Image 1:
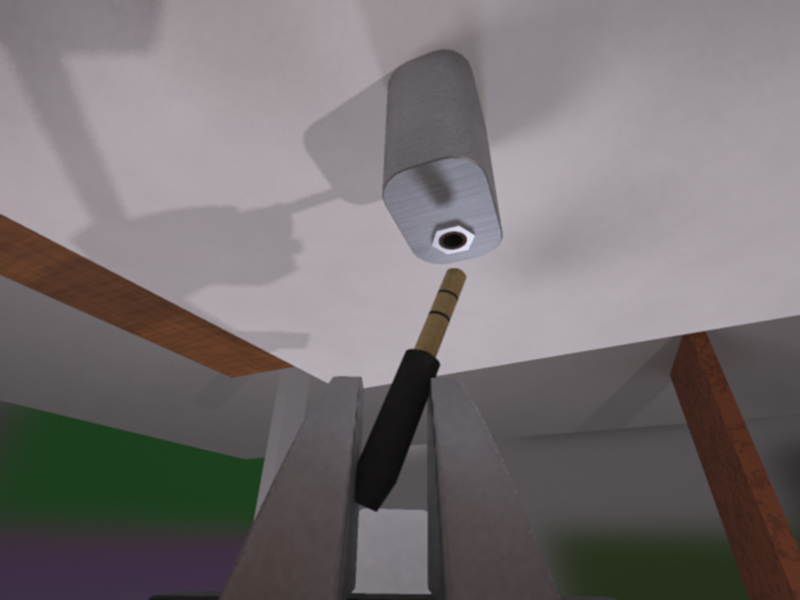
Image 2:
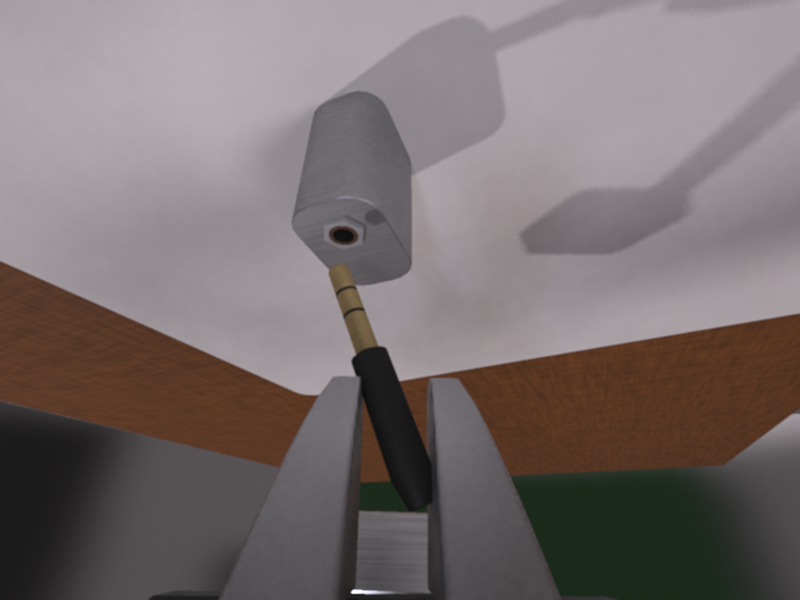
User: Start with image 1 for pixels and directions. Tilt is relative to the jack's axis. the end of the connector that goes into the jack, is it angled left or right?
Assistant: right
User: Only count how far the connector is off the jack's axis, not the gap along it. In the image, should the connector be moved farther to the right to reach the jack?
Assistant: No
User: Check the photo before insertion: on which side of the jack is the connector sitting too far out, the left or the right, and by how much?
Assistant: The right, 0.7 mm
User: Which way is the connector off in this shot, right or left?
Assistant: It's off to the right.
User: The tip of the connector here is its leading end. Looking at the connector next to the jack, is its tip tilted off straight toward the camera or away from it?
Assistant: Its tip is tilted off away from the camera.
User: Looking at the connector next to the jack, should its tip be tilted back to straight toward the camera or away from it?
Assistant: Its tip should be tilted back toward the camera.
